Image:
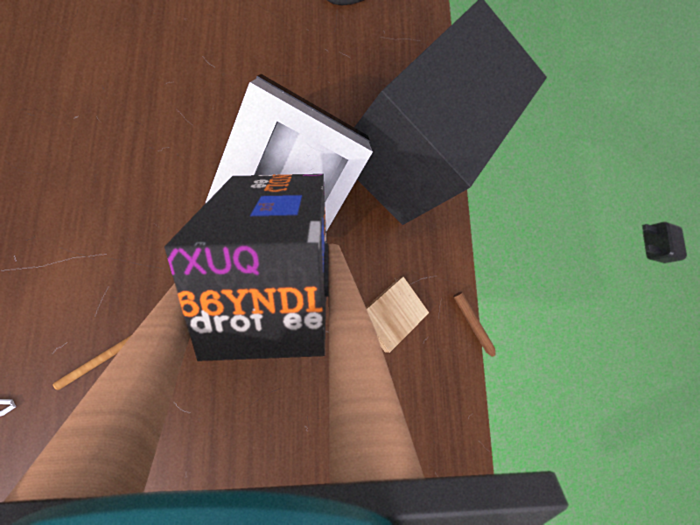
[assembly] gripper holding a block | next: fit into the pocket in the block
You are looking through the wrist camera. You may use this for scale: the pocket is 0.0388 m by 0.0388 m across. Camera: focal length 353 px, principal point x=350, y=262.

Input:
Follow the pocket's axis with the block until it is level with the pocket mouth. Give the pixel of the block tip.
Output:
x=289, y=189
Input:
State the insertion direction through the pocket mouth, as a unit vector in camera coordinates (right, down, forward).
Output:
[-0.05, -0.54, 0.84]
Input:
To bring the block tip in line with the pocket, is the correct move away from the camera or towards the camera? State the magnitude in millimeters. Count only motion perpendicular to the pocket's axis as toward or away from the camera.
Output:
8.4 mm towards
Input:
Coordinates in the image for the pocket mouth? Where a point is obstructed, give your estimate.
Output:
x=297, y=175
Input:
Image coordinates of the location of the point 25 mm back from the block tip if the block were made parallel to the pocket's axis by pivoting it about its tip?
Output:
x=275, y=245
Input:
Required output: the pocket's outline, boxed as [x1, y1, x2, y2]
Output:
[247, 120, 348, 221]
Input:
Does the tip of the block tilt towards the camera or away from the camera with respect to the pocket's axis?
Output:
away
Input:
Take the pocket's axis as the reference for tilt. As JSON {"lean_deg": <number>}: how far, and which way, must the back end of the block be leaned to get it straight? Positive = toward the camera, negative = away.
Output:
{"lean_deg": -4}
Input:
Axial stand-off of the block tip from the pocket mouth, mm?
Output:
34.0 mm
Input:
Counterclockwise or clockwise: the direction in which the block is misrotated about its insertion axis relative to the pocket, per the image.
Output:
counterclockwise
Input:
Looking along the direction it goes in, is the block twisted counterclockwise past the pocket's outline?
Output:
Yes.
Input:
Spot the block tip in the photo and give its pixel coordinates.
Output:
x=282, y=217
